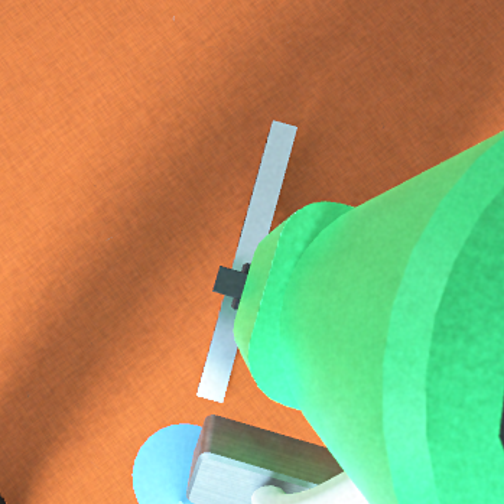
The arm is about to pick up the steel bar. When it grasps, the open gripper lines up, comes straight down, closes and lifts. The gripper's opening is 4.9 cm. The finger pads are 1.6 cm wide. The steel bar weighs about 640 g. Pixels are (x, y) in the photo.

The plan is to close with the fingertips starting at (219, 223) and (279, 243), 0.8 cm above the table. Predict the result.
It's held firmly, and lifts cleanly.
